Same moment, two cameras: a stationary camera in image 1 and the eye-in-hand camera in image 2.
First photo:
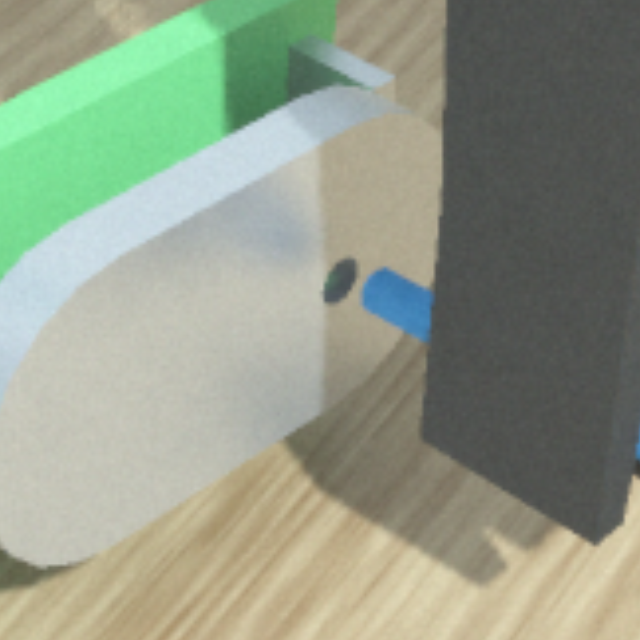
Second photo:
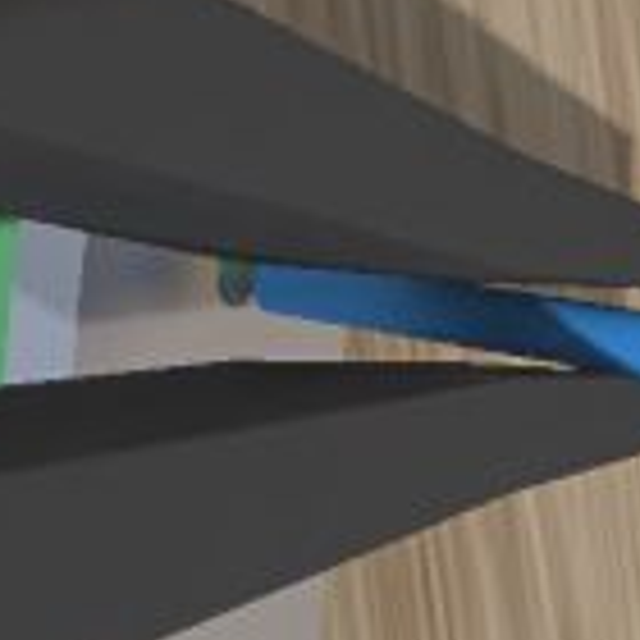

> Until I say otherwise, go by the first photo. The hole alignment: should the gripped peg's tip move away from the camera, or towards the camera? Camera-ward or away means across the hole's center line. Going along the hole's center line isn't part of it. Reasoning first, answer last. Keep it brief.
The first photo: leading end at (375, 288), hole at (340, 281)
The second photo: leading end at (270, 283), hole at (236, 275)
Let g be the gap along the axis, d the offset away from the first photo's camera, and s the offset downward in the first photo
s ≈ -0.9 mm
In the first photo it looks 3.0 mm out along the axis: 0.86 g + 0.52 d = 3.0
In the second photo it looks 0.3 mm across the axis (down is positive): -0.73 d + 0.69 s = 0.3
Solving: g = 4.3 mm, d = -1.3 mm
Answer: Away

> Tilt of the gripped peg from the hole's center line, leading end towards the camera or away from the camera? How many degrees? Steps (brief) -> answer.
Leading end at (375, 288)
10 mm back along its center line: (460, 334)
If it were straight, that would be at (464, 338)
The difference has a component of 5.0 px towards the camera
At about 5.68 px/mm, that's 5.0 / 5.68 = 0.9 mm
Its rear end leans asin(0.9 / 10) = 5° that way, so its leading end points away from the camera
Answer: 5 degrees away

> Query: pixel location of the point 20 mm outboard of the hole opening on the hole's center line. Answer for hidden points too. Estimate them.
(518, 382)

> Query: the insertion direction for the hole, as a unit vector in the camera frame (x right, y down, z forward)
[-0.72, -0.42, 0.56]

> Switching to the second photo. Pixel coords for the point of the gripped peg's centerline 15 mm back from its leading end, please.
(444, 311)

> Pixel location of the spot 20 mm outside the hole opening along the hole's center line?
(478, 296)

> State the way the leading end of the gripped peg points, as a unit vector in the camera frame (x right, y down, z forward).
[-0.89, -0.15, 0.44]

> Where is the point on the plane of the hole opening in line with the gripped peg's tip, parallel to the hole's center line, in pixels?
(222, 278)

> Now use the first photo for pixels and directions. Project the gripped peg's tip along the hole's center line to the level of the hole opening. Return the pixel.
(339, 267)

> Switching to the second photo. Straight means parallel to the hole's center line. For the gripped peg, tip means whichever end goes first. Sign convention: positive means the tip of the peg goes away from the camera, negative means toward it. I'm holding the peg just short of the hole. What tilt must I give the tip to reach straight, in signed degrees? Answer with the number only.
-4
